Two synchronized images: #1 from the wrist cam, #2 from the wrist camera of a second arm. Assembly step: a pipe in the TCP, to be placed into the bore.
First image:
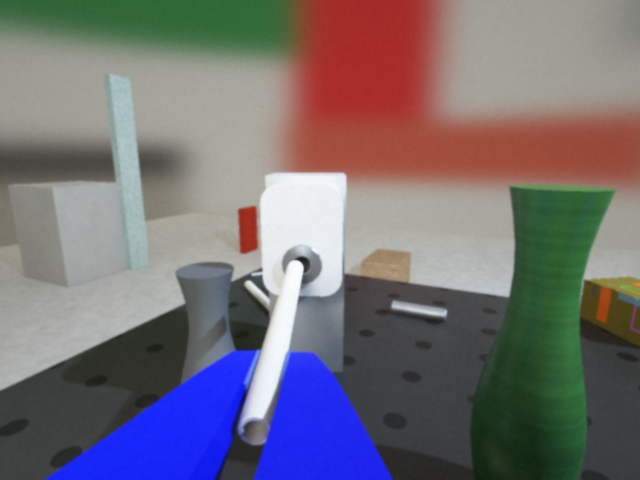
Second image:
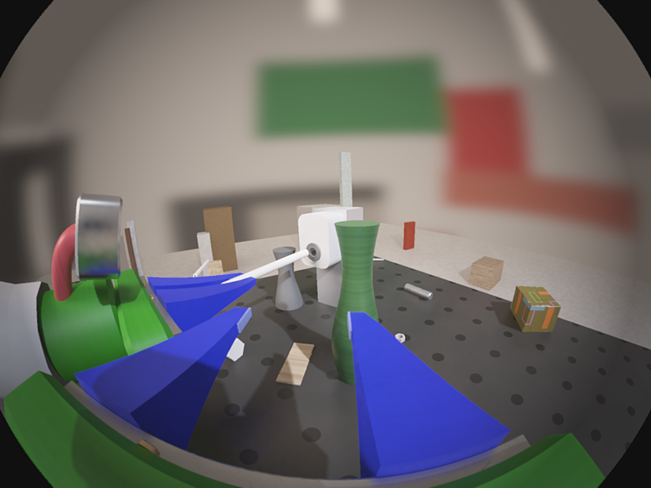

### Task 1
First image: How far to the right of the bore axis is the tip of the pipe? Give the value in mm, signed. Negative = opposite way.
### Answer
-2.9
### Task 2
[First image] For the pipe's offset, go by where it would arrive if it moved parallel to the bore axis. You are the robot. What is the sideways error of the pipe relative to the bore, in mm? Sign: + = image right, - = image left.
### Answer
-2.9 mm
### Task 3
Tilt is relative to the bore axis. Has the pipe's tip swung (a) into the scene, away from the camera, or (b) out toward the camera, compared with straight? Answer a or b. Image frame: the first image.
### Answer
b
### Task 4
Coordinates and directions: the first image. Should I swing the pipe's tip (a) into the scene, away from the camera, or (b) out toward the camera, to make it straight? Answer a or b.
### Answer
a
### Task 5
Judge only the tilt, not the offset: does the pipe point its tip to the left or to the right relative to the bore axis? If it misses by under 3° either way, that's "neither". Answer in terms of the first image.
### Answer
neither
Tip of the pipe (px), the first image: (295, 268)
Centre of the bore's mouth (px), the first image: (301, 265)
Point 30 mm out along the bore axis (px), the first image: (296, 284)
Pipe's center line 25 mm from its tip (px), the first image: (290, 287)
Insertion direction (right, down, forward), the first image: [0.03, -0.22, 0.98]
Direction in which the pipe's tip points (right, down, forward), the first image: [0.02, -0.26, 0.97]
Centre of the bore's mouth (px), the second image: (312, 252)
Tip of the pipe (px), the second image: (305, 252)
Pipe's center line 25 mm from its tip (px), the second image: (290, 259)
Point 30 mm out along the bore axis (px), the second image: (294, 258)
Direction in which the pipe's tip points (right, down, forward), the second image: [0.58, -0.25, 0.78]
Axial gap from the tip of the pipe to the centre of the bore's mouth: 8.9 mm
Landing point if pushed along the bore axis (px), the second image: (310, 251)
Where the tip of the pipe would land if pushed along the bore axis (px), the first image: (296, 263)
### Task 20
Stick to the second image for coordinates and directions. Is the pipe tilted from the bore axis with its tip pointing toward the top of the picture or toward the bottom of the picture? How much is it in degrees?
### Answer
2.4° up
